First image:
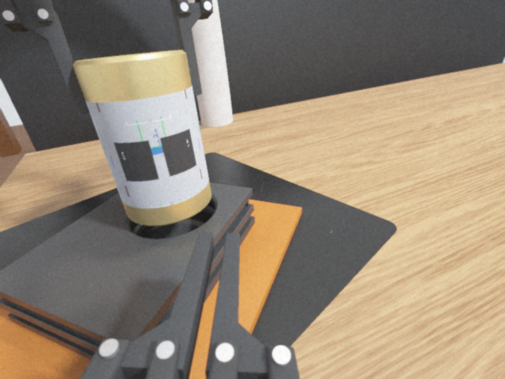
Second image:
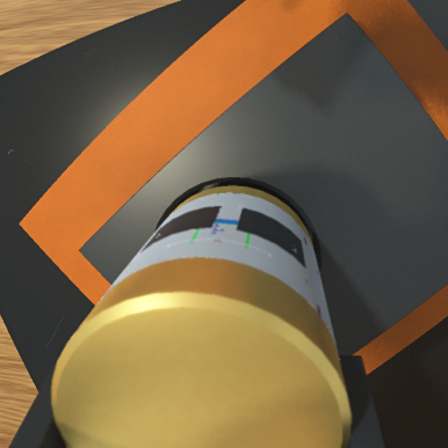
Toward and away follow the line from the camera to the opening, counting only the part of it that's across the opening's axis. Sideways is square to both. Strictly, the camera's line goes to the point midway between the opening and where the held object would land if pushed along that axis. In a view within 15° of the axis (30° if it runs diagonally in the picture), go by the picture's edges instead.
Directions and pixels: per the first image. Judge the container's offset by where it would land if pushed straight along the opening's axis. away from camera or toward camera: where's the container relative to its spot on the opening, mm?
toward camera, 2.1 mm

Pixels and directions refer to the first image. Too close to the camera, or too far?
Too close.
